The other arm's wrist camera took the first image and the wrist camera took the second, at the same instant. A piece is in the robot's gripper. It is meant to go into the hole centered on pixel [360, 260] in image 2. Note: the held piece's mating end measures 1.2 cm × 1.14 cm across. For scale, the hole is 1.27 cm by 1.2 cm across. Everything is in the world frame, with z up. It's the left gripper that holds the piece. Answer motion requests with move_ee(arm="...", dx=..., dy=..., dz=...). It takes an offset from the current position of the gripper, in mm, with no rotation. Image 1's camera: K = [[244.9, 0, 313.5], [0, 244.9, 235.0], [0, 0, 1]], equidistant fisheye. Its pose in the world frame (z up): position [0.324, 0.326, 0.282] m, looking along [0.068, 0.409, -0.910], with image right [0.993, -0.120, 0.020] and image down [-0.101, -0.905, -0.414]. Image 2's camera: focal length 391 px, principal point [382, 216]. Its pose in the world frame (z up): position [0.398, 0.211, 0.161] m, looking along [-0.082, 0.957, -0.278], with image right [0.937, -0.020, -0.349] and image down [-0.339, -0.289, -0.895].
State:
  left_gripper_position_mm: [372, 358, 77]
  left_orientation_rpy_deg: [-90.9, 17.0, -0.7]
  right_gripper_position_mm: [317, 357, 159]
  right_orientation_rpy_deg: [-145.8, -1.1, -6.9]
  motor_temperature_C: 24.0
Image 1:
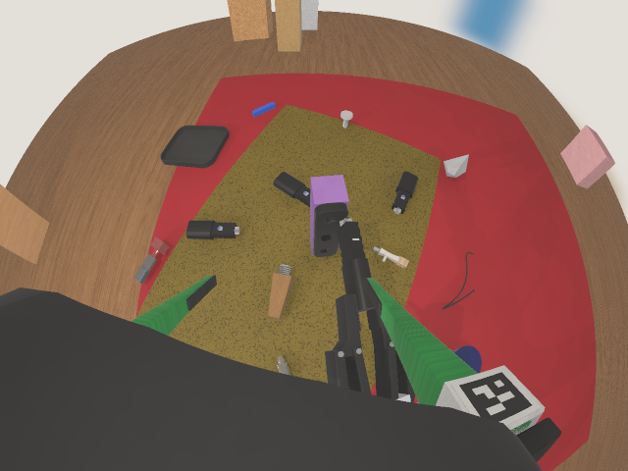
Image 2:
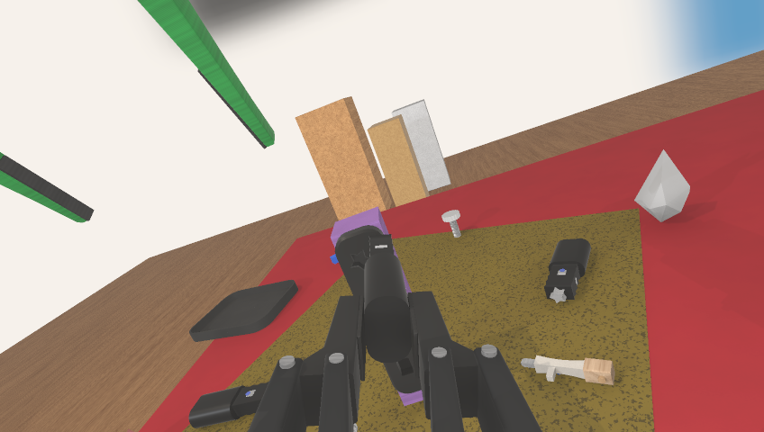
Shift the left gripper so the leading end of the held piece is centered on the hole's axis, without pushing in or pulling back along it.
move_ee(arm="left", dx=-15, dy=0, dz=-5)
